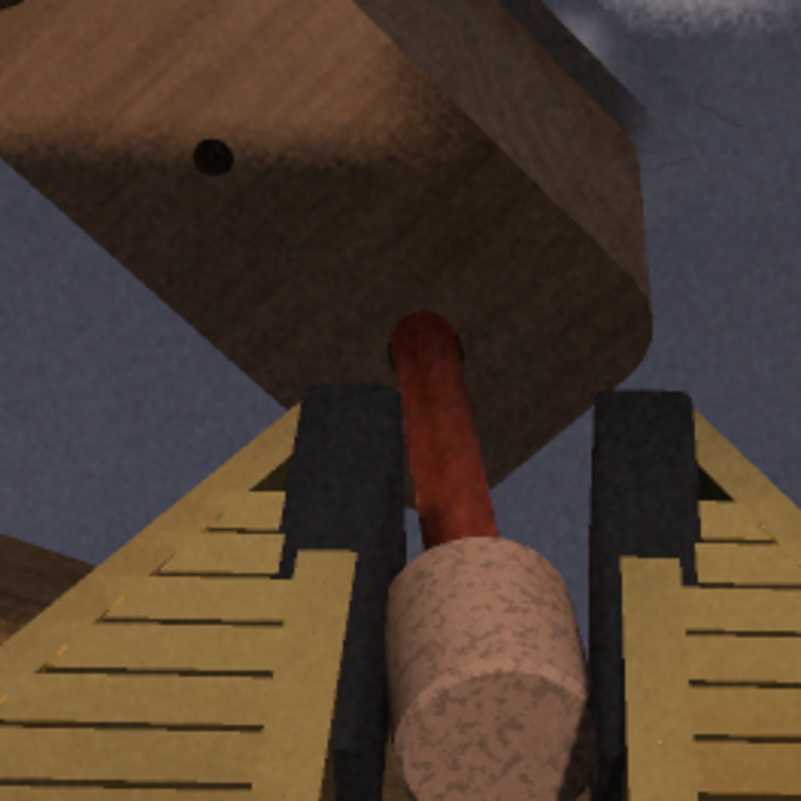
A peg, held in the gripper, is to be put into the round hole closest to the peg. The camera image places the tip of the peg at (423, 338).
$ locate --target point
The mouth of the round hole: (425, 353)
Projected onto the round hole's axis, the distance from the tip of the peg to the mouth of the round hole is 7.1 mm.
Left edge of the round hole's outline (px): (387, 348)
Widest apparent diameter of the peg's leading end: 64 px
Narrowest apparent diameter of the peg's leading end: 57 px
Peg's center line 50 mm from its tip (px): (494, 719)
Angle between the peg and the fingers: 13°
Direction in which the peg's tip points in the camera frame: [-0.14, -0.45, 0.88]
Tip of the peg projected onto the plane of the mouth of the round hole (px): (428, 300)
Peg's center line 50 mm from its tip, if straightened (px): (366, 724)
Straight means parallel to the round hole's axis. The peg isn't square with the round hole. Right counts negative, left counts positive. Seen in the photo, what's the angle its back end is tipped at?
-8°
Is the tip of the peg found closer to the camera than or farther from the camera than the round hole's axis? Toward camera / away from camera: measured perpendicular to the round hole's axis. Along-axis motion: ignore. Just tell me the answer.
Closer
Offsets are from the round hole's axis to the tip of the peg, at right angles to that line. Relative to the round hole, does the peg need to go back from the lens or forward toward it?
Back from the lens, 5 mm.
